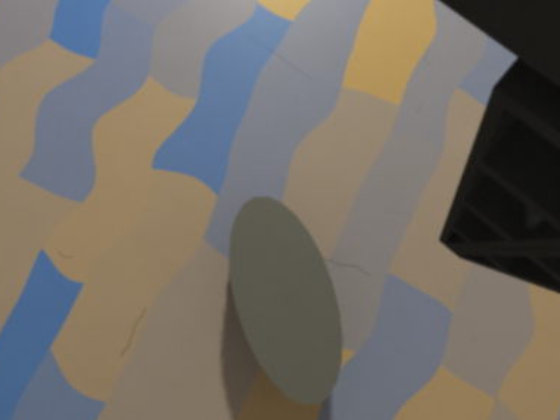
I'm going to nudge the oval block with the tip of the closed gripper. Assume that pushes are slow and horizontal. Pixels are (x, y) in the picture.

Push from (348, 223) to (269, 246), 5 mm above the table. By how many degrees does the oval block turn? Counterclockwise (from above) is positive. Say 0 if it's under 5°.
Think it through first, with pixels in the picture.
In the picture, it goes mostly left.
The center of mass is at (281, 294).
The push's line passes above the center of mass.
Pushing left, above the center of mass, turns it counterclockwise.
Answer: 33
